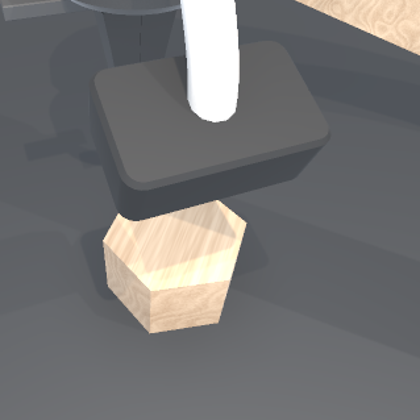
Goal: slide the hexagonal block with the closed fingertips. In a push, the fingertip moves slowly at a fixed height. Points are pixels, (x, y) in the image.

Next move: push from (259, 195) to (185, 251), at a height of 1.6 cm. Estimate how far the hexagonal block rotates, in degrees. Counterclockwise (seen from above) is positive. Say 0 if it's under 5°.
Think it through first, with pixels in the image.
In the image, it goes mostly left.
The center of mass is at (174, 255). Projected to the push's height, it's at (173, 261).
The push's line passes through the center of mass.
Pushing left, through the center of mass, slides it with almost no turn.
Answer: 0
